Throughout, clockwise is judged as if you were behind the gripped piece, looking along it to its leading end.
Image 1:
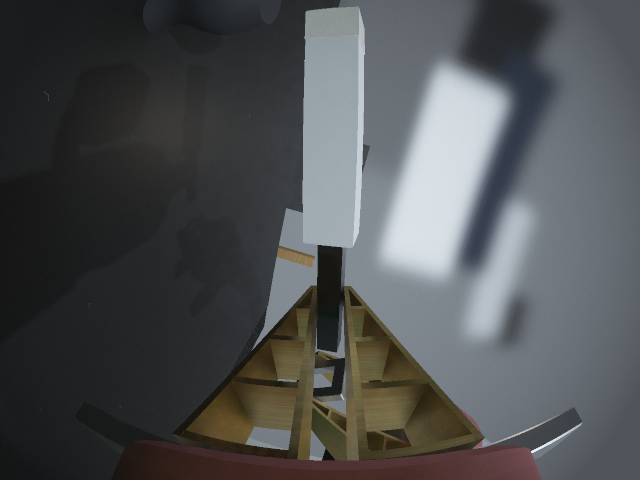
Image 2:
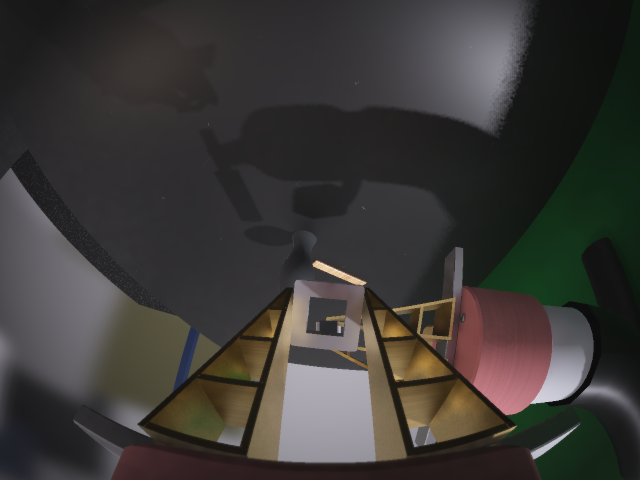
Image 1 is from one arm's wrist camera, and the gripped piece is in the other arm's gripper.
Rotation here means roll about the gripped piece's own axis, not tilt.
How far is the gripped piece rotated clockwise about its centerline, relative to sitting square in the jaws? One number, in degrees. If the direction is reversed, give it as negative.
5.6
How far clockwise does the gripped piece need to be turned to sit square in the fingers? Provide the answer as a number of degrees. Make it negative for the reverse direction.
-5.6
